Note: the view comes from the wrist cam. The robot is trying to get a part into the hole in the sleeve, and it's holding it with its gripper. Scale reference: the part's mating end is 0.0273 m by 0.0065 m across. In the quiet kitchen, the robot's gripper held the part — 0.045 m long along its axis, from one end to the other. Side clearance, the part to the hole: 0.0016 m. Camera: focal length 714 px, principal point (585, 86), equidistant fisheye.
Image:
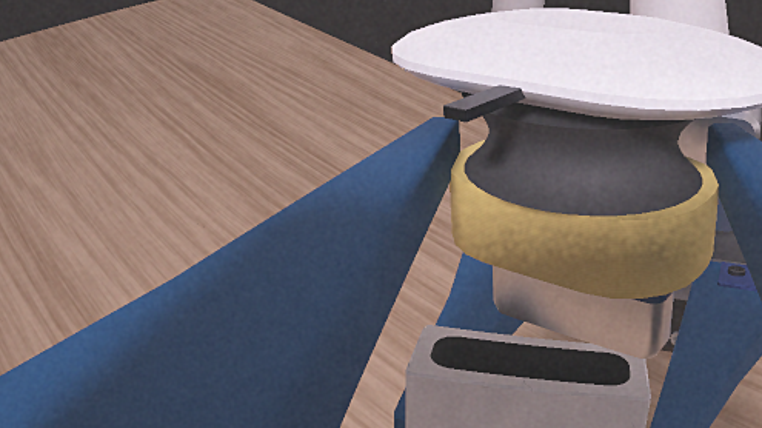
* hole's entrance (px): (530, 361)
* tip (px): (578, 325)
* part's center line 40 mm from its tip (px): (583, 56)
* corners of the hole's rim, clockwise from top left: (438, 333), (628, 354), (631, 387), (426, 365)
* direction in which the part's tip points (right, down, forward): [-0.02, 0.97, 0.25]
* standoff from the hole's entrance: 8 mm
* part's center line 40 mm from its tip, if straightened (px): (611, 54)
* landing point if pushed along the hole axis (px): (572, 372)
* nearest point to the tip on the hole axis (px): (535, 315)

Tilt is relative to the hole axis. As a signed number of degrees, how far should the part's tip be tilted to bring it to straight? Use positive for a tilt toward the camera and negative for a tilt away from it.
+4.5°

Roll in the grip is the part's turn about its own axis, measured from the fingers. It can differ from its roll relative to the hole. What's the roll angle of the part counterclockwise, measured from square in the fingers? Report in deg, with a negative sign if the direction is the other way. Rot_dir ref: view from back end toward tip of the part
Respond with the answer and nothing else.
-28.1

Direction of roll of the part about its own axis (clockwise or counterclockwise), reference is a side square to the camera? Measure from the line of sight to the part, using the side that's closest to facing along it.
clockwise

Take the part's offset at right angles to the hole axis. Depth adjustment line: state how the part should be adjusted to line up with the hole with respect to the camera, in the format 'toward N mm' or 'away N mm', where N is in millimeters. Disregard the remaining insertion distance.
away 2 mm

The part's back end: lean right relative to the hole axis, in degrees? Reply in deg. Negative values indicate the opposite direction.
-5.0

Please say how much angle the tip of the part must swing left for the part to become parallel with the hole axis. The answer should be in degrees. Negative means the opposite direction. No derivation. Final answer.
+5.0

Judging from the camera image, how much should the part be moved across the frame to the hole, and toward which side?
6 mm toward the left

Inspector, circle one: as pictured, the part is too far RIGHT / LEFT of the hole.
Right

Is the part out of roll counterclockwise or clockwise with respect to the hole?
clockwise

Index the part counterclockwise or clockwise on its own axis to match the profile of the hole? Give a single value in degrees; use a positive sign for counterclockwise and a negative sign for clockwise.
+28.3
